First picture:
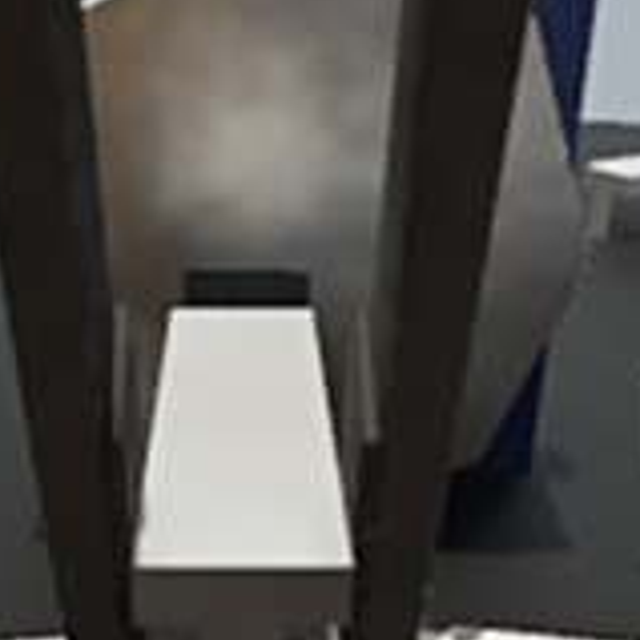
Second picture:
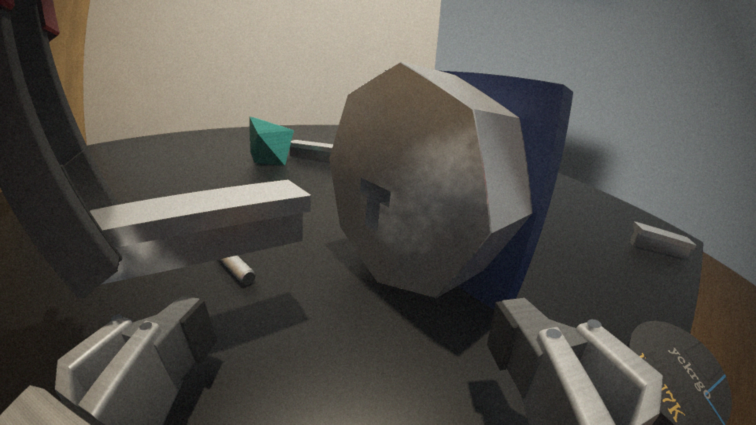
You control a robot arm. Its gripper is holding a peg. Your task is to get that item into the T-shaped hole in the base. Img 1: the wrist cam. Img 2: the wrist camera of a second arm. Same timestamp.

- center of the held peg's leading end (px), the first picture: [241, 379]
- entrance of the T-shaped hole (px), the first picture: [245, 334]
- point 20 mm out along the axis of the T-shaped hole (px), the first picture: [244, 368]
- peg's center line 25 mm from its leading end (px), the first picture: [241, 429]
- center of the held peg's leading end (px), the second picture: [298, 212]
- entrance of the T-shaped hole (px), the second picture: [372, 206]
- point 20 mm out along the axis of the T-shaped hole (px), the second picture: [338, 214]
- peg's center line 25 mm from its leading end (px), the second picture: [240, 222]
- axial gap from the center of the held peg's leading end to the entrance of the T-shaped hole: 39.6 mm
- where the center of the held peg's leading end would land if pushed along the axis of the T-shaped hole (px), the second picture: [373, 198]
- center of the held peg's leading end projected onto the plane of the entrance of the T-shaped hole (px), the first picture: [245, 309]
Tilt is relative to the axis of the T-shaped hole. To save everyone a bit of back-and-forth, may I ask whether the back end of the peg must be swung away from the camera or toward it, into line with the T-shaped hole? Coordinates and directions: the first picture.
Away
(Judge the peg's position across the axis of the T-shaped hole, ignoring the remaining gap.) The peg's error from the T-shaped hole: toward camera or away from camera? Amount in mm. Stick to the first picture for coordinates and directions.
Toward camera, 4.6 mm.
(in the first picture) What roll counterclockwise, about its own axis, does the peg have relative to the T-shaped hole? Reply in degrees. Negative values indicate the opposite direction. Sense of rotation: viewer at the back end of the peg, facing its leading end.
1
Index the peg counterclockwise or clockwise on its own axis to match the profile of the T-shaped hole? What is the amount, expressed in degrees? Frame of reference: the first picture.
1 degree clockwise
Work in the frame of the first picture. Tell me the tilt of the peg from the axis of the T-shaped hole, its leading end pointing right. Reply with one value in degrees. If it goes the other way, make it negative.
-1
